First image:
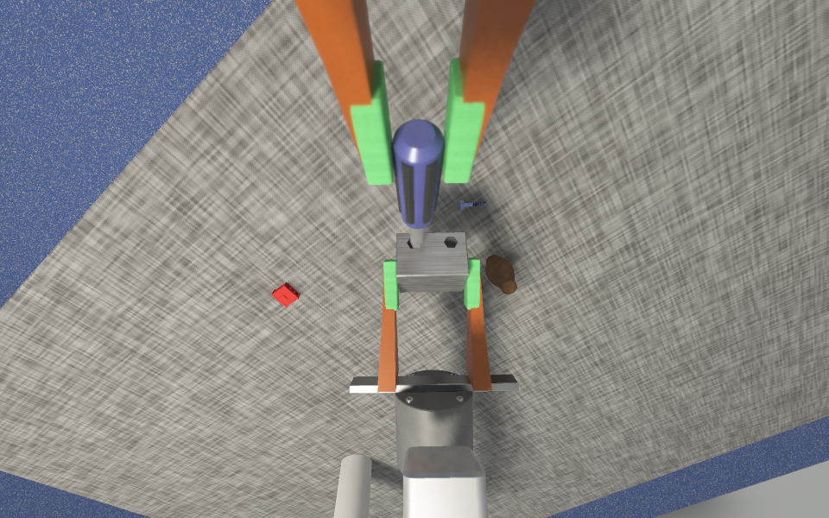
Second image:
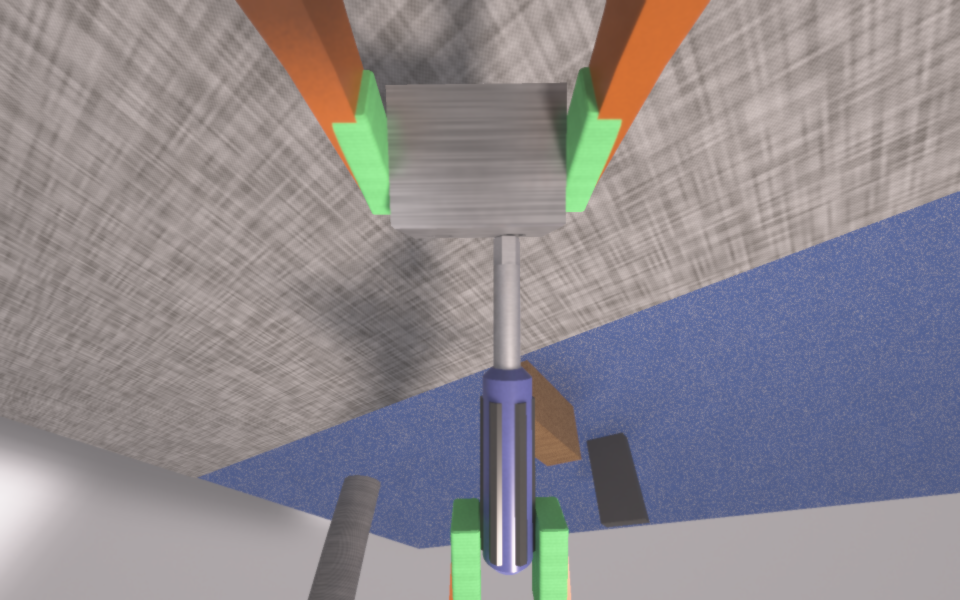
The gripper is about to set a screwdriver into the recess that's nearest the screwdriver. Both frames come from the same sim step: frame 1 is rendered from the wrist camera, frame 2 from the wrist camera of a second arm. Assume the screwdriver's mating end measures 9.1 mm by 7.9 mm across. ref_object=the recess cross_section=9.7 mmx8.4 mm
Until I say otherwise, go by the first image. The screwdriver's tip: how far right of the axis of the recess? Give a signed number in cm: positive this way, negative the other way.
0.22
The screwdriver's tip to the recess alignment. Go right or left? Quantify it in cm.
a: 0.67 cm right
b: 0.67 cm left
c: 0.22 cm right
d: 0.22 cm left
d
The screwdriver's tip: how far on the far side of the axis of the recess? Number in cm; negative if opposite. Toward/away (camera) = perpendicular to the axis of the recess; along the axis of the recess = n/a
-0.05
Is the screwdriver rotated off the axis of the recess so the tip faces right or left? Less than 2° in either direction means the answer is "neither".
neither
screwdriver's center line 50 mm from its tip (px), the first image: (417, 212)
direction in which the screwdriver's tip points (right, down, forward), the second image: [0.00, -1.00, 0.04]
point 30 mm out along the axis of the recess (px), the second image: (513, 321)
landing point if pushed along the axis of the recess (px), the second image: (506, 235)
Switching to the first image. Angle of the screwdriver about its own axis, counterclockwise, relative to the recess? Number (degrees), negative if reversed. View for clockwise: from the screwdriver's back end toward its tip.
-5
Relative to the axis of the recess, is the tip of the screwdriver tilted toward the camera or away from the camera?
away
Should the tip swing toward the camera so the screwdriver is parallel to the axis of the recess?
yes
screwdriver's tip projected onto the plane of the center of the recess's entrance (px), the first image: (417, 243)
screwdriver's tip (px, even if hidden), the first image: (417, 242)
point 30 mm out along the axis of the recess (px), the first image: (412, 220)
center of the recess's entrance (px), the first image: (413, 242)
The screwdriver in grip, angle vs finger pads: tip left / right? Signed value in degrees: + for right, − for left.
-1
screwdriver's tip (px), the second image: (506, 237)
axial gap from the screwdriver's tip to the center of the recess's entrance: 0.06 cm
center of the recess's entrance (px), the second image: (513, 235)
